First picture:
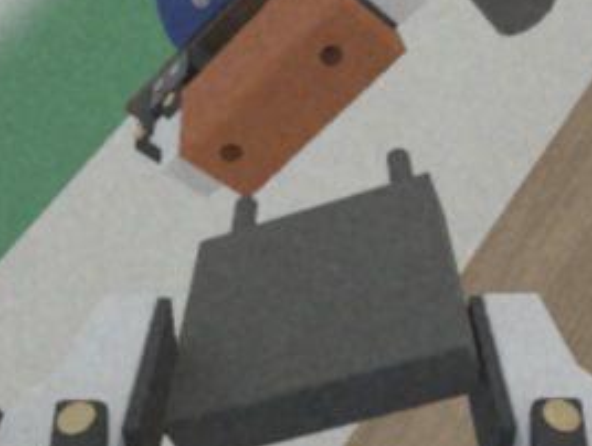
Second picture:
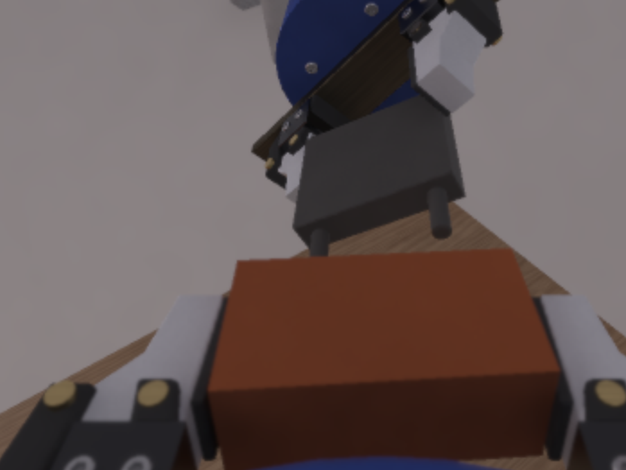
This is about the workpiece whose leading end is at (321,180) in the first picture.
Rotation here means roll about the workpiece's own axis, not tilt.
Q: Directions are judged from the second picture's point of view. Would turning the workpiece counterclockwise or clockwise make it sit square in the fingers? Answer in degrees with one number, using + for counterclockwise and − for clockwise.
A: 21

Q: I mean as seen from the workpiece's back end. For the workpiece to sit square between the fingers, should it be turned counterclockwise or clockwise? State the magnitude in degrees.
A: clockwise, 21°

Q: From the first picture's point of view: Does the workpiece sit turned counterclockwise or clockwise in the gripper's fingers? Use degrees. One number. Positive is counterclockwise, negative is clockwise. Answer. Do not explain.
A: 21

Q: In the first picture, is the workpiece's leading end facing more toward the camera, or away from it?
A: away
